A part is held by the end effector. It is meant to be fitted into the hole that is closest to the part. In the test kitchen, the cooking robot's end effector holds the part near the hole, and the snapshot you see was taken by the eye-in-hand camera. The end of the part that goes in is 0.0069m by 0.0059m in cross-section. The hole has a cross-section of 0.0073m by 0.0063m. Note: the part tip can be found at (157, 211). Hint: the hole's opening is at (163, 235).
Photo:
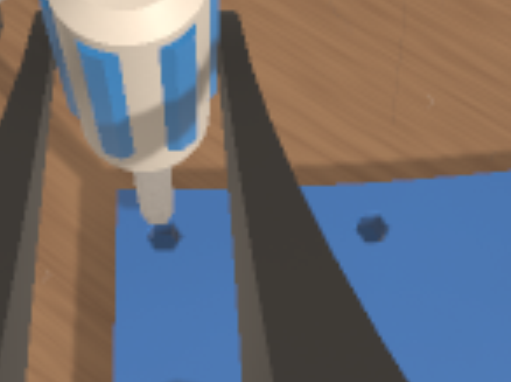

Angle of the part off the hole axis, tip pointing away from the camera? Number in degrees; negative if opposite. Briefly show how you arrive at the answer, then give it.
If it were straight, the part would be seen about 20° from end-on
It's seen about 19° from end-on
Its top leans 20 - 19 = 1° towards the camera, so its tip points away from the camera
Final answer: 1
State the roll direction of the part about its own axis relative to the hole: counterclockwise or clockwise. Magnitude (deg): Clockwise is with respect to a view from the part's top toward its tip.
Hard to tell from this view: somewhere between 8° clockwise and 20° counterclockwise. I'd look again from closer, or from another side.
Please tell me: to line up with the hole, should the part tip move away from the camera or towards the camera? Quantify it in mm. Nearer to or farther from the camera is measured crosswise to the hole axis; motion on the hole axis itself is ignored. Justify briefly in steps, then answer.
Tip at (157, 211), hole at (163, 235)
Gap along the axis ≈ 8.0 mm
Pushed straight in, it lands at (156, 224)
Its miss has a component of 10.5 px away from the camera
Scale that way ≈ 4.31 px/mm
Offset = 10.5 / 4.31 = 2.4 mm
Final answer: towards, 2.4 mm
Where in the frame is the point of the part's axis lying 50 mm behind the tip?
(144, 109)
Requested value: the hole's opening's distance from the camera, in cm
20.0 cm
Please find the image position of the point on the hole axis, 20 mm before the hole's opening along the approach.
(167, 202)
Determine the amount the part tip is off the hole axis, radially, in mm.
3.0 mm
